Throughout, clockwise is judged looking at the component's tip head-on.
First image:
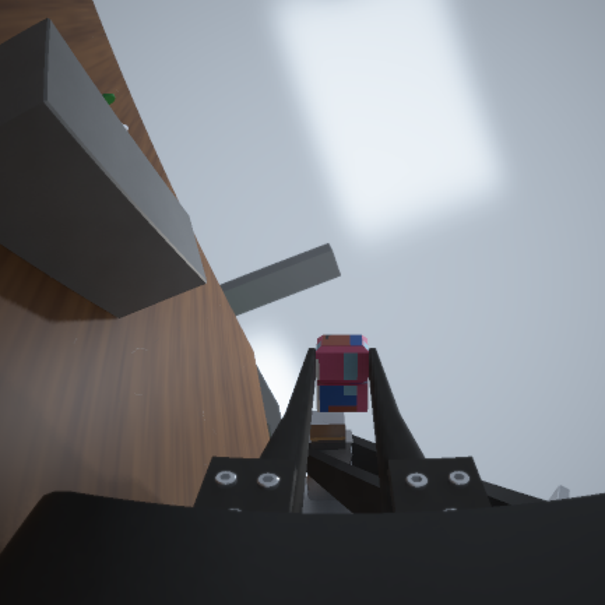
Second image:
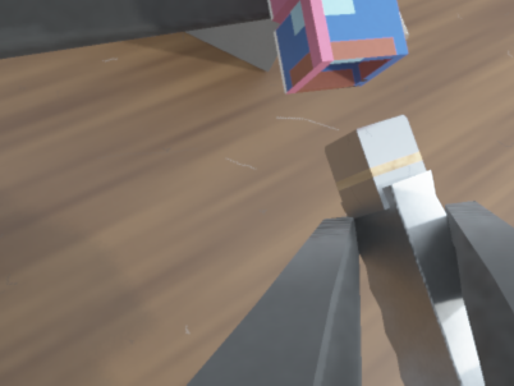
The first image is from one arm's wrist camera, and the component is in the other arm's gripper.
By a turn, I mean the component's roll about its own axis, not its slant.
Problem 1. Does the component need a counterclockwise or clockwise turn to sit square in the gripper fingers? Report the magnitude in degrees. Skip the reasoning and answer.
29 degrees clockwise
